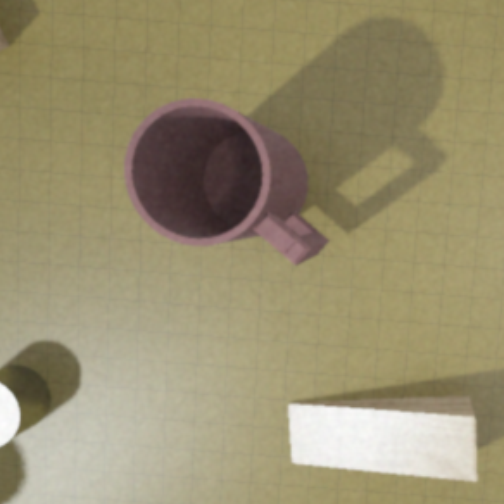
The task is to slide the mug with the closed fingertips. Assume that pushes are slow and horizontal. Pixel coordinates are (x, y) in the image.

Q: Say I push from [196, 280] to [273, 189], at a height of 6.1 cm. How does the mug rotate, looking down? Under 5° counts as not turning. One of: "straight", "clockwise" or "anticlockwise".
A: anticlockwise
